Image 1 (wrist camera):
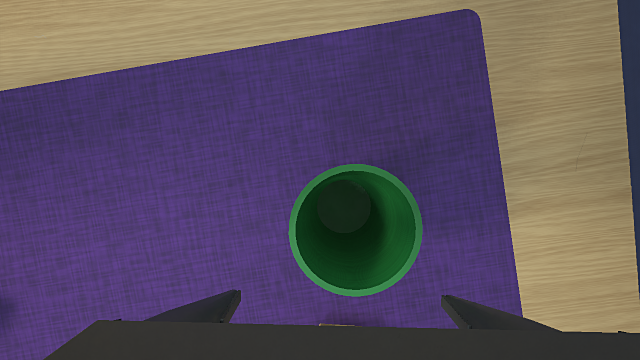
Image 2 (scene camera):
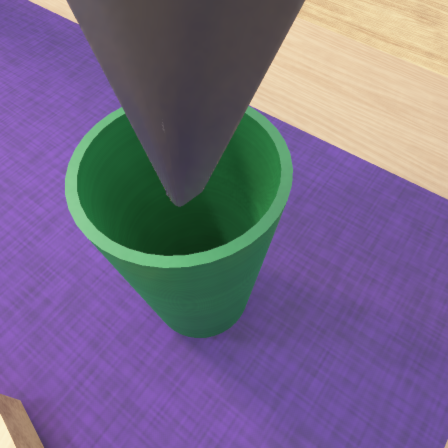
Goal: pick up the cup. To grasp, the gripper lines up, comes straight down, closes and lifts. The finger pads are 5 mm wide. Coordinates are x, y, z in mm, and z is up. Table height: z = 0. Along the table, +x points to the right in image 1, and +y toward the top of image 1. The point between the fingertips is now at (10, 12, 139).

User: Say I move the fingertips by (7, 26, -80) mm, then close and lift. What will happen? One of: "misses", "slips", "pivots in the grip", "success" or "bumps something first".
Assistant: success

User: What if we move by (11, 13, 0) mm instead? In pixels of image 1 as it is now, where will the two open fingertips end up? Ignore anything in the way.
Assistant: (267, 265) and (468, 270)

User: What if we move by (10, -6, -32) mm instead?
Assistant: (273, 284) and (439, 288)

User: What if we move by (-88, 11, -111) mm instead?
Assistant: (151, 223) and (268, 226)

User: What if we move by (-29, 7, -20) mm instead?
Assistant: (189, 266) and (367, 270)

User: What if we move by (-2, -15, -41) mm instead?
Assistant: (254, 294) and (412, 297)

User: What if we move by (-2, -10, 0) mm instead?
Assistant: (236, 319) and (435, 323)

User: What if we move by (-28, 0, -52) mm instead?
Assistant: (211, 261) and (361, 264)

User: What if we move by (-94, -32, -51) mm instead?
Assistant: (93, 317) and (242, 320)
